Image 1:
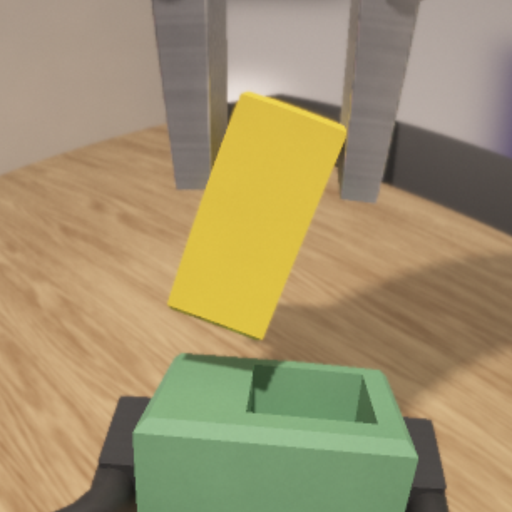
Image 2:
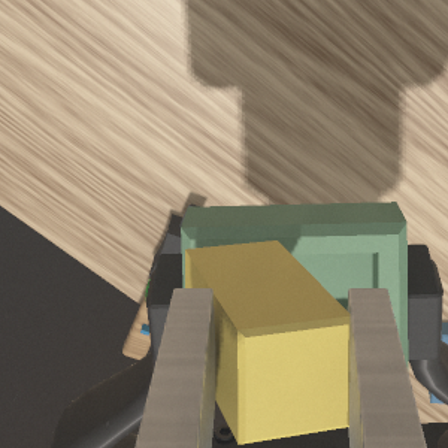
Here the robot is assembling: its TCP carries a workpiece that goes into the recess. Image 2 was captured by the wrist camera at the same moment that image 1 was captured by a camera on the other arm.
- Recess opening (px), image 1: (310, 391)
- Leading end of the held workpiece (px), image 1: (220, 311)
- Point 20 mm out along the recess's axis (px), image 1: (324, 267)
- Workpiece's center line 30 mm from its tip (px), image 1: (285, 140)
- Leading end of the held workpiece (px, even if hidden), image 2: (231, 288)
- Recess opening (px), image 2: (324, 307)
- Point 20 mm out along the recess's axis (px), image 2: (331, 353)
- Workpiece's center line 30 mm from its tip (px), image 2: (286, 366)
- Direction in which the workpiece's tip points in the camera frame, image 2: [-0.30, -0.13, 0.95]
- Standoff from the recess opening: 0.98 cm
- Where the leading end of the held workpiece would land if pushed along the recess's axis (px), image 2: (233, 269)
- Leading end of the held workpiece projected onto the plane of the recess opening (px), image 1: (218, 366)
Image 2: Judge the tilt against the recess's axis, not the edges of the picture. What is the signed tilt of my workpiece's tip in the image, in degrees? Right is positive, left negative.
-17°
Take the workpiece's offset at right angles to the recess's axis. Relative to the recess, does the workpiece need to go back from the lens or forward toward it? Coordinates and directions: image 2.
Back from the lens, 7.1 mm.
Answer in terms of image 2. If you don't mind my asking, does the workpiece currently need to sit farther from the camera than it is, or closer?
farther
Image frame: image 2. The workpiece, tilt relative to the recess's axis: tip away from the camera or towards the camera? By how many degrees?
Towards, 2°
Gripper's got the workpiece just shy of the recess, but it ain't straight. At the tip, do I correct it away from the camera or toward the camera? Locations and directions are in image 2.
Away
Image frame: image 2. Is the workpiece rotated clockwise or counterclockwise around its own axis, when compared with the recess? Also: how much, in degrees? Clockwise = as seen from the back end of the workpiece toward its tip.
Clockwise, 1°
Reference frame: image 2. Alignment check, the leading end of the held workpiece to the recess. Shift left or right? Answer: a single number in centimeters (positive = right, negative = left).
1.58
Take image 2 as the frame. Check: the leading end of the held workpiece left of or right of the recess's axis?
Left
